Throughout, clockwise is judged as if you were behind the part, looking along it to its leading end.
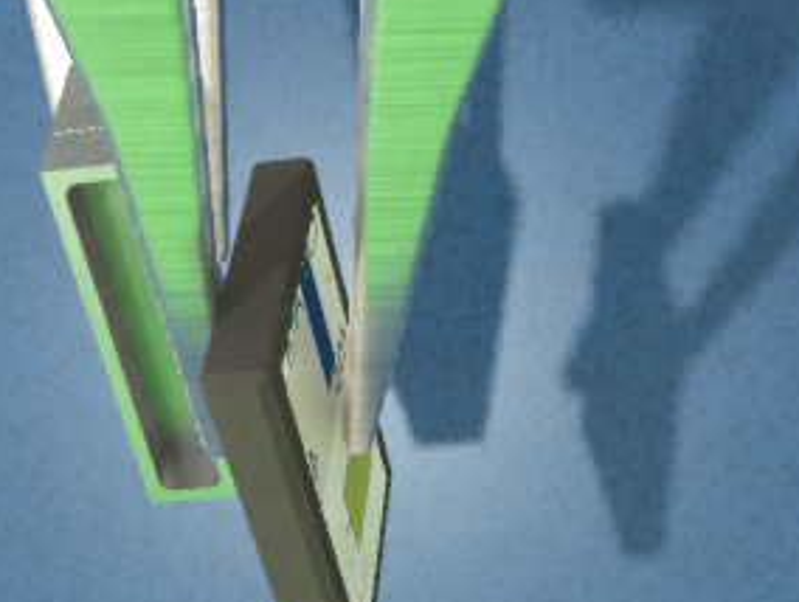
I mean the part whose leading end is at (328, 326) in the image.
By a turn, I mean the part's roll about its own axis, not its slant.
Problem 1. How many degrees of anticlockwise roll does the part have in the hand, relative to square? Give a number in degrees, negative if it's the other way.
12
